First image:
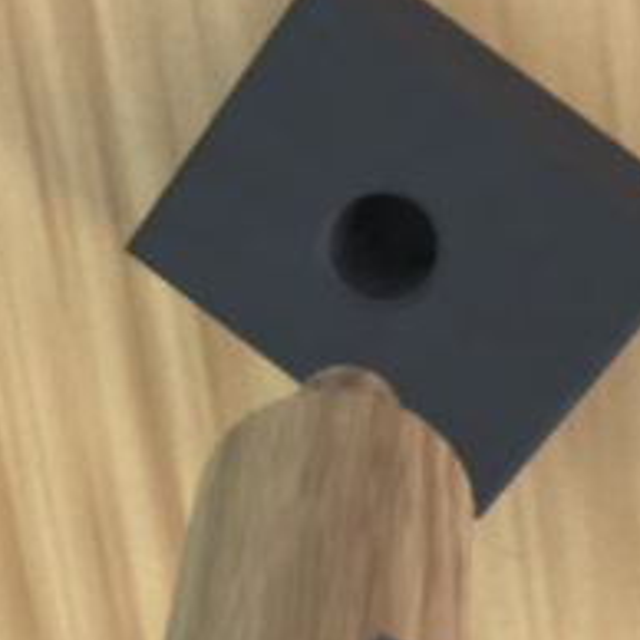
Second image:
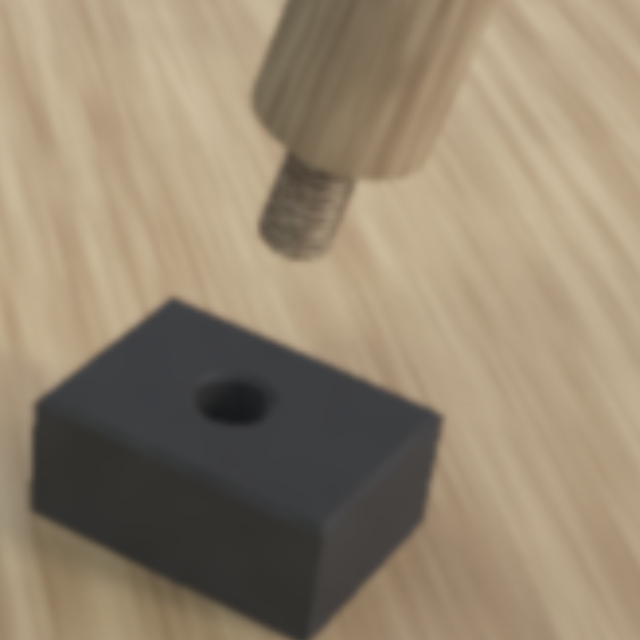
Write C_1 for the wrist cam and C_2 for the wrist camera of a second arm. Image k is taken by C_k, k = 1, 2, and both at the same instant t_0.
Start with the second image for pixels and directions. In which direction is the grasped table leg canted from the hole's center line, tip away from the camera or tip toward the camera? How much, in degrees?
7 degrees away
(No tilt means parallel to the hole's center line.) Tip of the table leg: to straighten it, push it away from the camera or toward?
Toward
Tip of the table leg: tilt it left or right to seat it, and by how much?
Right by 12°
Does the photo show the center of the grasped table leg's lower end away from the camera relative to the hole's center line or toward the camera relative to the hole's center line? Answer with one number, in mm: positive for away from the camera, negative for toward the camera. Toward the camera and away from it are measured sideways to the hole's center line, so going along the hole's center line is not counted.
-6.8
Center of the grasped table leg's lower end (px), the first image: [345, 413]
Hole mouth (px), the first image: [380, 249]
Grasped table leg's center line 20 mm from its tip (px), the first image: [332, 518]
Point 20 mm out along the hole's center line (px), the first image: [329, 299]
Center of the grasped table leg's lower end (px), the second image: [292, 238]
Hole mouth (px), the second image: [232, 397]
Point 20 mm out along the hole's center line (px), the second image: [246, 277]
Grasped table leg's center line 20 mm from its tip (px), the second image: [342, 117]
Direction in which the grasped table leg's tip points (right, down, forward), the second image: [-0.25, 0.60, 0.76]
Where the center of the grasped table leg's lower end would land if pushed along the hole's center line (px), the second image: [267, 430]
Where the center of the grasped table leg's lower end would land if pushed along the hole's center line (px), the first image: [422, 323]
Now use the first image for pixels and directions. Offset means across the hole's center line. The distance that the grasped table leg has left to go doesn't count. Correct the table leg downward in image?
No
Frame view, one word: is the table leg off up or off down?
down
